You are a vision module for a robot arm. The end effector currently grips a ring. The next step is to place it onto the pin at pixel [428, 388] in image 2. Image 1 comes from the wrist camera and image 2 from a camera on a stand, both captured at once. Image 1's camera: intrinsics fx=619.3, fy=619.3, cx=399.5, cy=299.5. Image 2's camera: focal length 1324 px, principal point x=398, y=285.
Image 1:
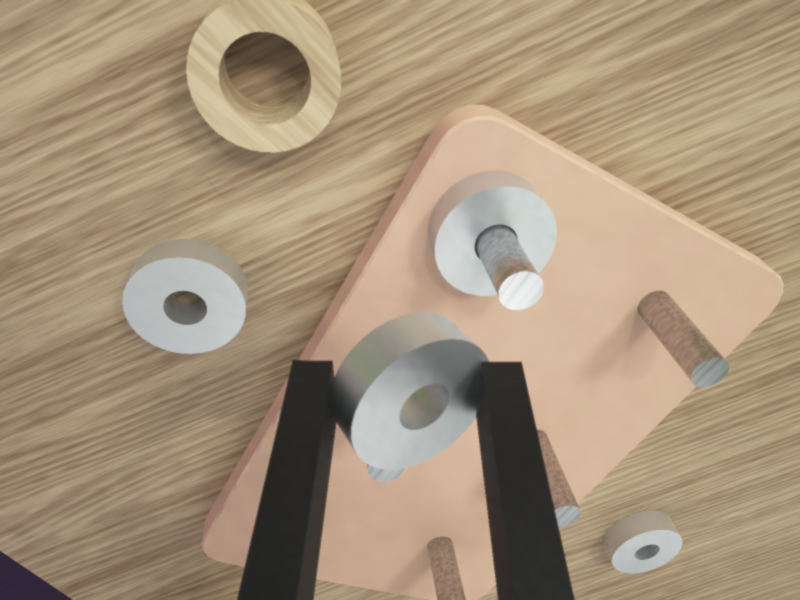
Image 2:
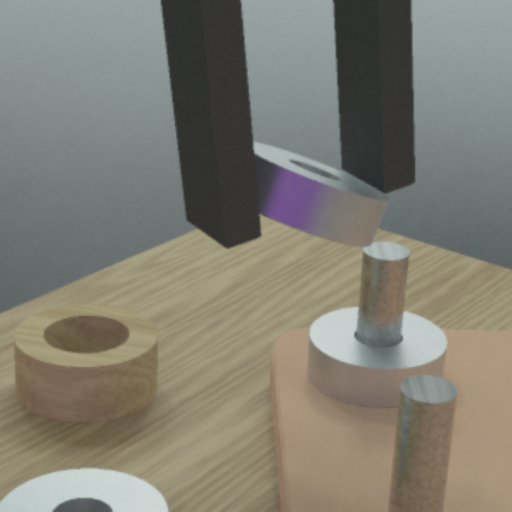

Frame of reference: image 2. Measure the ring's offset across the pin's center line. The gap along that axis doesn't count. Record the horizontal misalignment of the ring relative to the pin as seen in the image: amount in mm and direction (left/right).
25.9 mm left

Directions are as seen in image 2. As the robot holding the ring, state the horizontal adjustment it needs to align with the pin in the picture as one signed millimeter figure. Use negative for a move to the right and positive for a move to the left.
-25.9 mm

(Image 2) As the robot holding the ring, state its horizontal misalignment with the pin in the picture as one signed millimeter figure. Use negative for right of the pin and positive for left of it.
+25.9 mm

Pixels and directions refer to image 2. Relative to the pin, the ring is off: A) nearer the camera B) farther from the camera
B

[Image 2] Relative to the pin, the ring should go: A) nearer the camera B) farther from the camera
A

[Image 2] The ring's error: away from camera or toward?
Away from the camera.

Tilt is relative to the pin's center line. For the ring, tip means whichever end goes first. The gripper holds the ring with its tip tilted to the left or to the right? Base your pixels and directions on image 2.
The tip is tilted to the left.

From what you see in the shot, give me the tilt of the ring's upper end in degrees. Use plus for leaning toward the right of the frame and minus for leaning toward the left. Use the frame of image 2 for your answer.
16°

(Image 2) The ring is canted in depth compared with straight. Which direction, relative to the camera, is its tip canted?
Toward the camera

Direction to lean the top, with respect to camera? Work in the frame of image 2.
Toward the camera.
